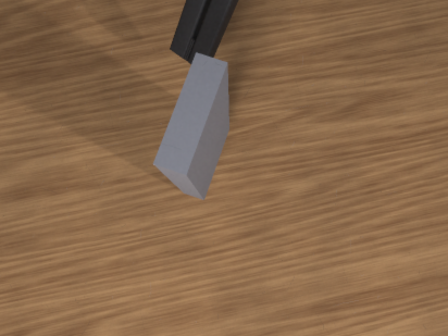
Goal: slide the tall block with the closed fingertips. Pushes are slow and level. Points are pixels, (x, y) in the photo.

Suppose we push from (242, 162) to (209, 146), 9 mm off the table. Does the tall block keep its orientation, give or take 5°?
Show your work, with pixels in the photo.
In the photo, it goes mostly left.
The center of mass is at (201, 142). Projected to the push's height, it's at (206, 158).
The push's line passes above the center of mass.
Pushing left, above the center of mass, turns it counterclockwise.
Answer: No.
